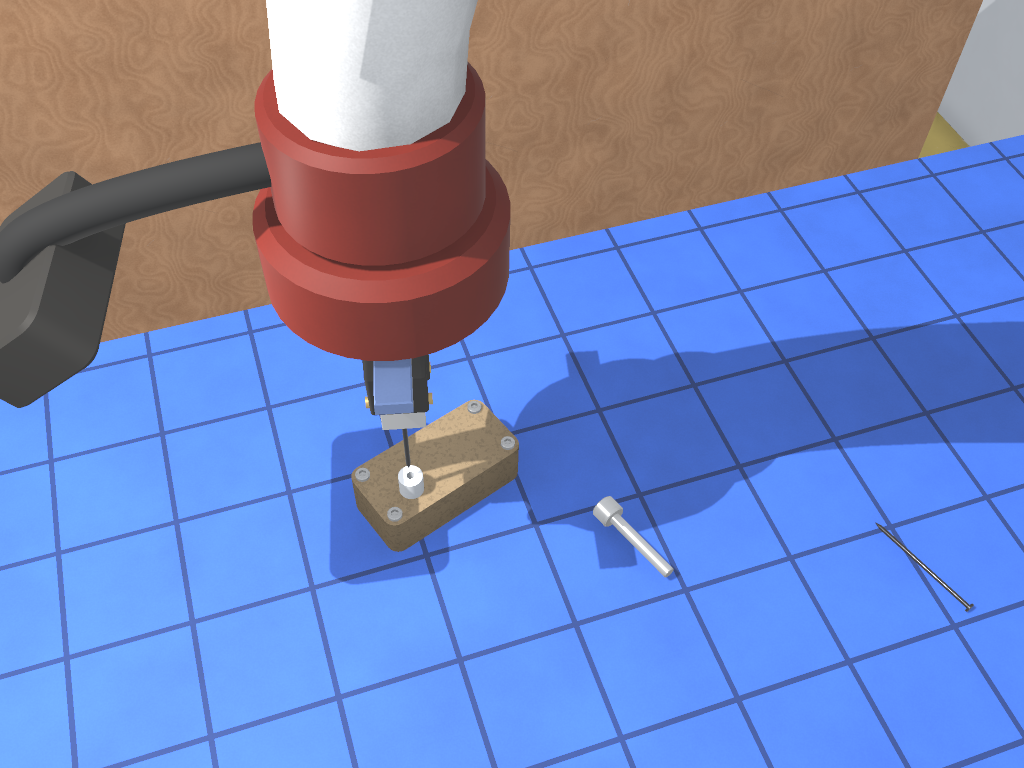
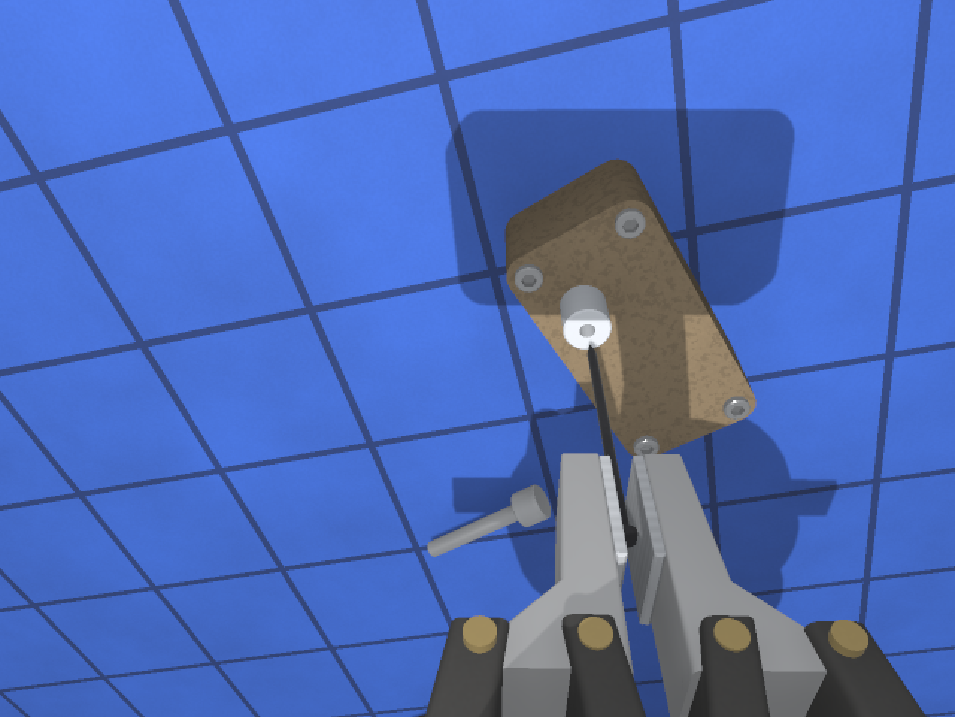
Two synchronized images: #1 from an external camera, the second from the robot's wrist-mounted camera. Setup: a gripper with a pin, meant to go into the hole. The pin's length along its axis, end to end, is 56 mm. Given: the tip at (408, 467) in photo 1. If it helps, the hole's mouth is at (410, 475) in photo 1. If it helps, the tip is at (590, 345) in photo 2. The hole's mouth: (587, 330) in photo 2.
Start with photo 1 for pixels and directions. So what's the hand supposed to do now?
It's lined up and straight, so guide it straight in.
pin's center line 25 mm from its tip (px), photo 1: (405, 435)
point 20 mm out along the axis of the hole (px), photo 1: (407, 450)
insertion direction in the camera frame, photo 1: [-0.02, 0.62, 0.79]
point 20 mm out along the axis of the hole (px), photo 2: (597, 383)
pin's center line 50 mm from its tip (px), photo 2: (620, 513)
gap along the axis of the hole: 6 mm
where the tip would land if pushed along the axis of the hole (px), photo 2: (587, 329)
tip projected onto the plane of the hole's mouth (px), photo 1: (409, 475)
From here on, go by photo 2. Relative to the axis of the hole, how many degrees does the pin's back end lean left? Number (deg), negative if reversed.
0
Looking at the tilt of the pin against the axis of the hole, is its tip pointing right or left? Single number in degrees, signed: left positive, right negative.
0
